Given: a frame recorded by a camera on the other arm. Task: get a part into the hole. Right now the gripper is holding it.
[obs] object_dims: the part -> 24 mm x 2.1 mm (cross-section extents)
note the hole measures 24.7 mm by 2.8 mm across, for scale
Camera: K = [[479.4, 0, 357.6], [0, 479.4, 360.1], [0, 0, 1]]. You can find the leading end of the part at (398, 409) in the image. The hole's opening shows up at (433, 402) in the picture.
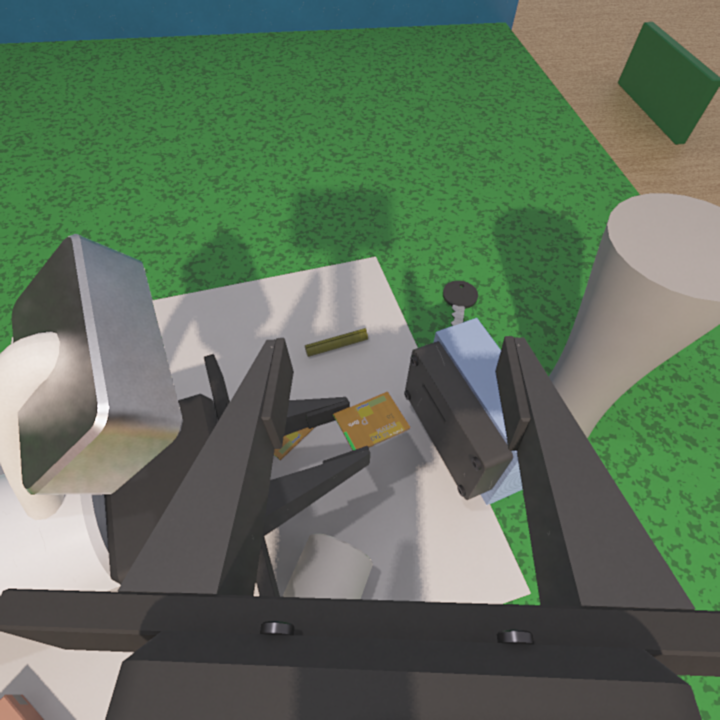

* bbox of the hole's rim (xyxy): [422, 383, 444, 422]
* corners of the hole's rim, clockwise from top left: (423, 383), (444, 420), (444, 422), (422, 386)
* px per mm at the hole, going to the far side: 0.6
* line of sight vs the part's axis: 71.0°
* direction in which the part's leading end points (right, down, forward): [0.89, -0.35, 0.29]
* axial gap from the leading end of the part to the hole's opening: 21.7 mm
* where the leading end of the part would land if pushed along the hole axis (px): (435, 395)
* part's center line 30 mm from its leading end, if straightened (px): (345, 429)
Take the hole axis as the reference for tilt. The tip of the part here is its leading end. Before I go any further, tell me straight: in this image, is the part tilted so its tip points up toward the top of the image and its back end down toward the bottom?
Yes
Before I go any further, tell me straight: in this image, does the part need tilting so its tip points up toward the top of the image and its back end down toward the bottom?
No
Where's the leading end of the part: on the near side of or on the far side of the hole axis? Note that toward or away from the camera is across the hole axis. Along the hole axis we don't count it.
near side
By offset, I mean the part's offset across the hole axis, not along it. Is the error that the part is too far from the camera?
No
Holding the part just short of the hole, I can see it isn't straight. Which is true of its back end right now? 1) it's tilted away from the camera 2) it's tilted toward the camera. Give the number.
2
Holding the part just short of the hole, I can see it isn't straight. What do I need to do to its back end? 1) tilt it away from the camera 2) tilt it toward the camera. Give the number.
1
